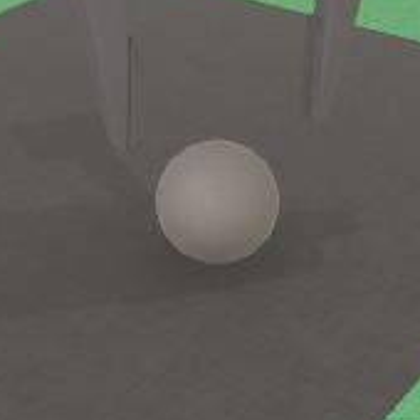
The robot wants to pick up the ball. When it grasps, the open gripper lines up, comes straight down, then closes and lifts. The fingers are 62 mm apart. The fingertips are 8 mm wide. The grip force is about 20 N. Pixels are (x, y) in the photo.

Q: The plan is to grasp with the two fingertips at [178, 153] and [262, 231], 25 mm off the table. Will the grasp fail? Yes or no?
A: No
